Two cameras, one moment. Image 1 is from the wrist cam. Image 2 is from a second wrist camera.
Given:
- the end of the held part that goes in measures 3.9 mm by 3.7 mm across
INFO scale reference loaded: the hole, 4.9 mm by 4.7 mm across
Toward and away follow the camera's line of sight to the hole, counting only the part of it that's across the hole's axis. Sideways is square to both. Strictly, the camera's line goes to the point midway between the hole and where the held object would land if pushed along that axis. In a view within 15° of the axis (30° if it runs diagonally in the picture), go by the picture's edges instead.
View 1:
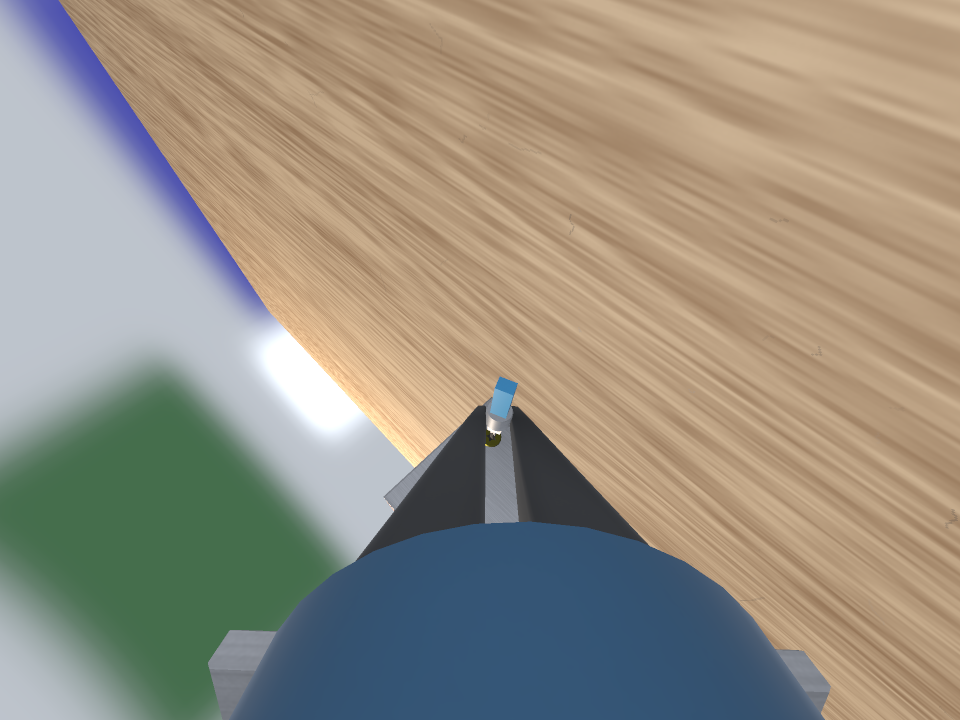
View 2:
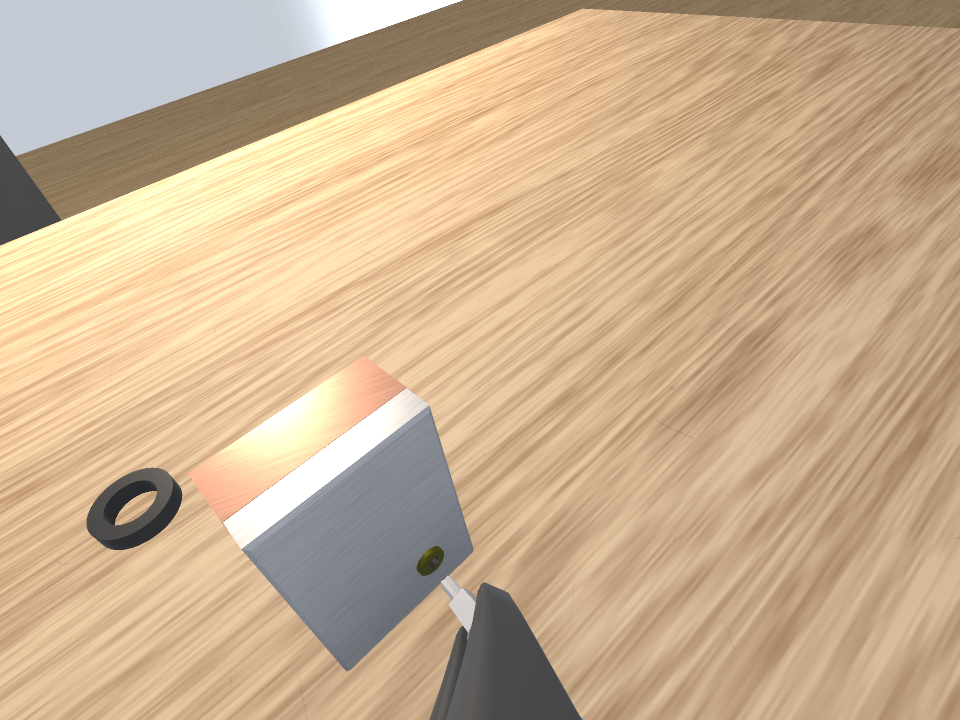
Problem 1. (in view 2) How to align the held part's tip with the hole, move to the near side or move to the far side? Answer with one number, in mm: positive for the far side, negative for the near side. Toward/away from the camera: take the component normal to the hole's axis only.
-0.4
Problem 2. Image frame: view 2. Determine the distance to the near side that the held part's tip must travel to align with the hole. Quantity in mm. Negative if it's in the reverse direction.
0.4
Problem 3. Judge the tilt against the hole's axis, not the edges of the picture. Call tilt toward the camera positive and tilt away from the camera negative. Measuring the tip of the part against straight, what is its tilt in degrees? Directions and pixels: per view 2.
-4°
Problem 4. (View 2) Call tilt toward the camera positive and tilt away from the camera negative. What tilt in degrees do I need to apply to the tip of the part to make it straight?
+4°
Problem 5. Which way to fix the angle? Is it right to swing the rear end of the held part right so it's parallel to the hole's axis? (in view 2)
Yes
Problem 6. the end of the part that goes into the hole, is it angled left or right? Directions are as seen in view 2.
right
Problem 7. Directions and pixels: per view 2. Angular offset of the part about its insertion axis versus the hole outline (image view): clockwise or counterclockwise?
counterclockwise
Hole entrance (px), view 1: x=491, y=436
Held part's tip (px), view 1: x=494, y=431
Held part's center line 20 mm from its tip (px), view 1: x=498, y=416
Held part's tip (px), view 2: x=445, y=581
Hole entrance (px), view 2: x=432, y=563
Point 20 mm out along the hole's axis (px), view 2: x=482, y=612
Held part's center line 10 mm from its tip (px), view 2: x=467, y=607
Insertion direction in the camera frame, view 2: [-0.68, -0.41, 0.60]
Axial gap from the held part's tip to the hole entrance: 6.3 mm
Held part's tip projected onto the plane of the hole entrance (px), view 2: x=431, y=566
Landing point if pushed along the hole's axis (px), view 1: x=493, y=436
